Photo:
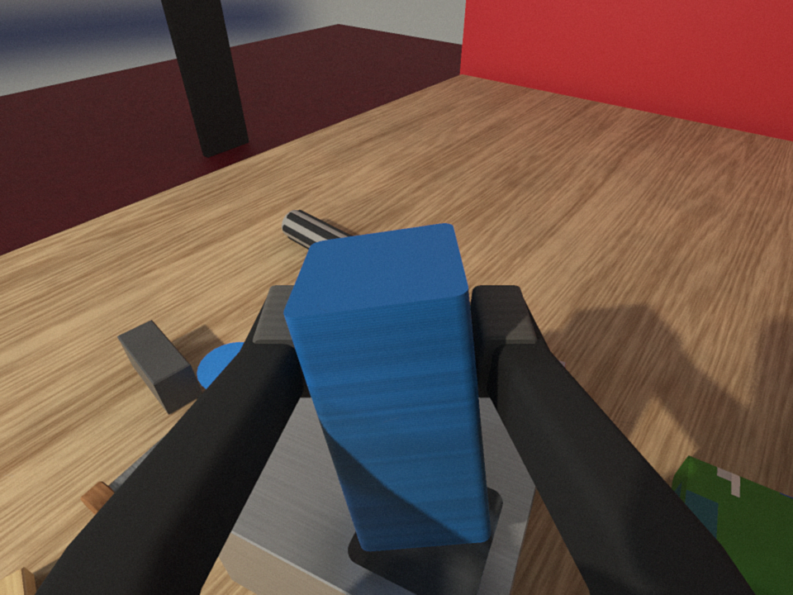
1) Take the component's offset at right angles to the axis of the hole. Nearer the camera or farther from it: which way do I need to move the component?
Nearer the camera.

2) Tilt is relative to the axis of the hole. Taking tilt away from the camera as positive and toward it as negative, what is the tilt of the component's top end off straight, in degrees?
+8°

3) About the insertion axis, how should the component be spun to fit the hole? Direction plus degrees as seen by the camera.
CW 25°

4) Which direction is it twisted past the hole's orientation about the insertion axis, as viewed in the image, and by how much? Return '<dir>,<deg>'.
counterclockwise,25

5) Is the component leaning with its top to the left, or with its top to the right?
Top to the left

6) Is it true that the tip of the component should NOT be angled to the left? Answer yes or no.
no

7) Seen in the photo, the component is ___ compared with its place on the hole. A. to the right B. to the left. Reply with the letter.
B

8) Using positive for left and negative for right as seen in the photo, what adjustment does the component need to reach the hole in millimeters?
-2 mm
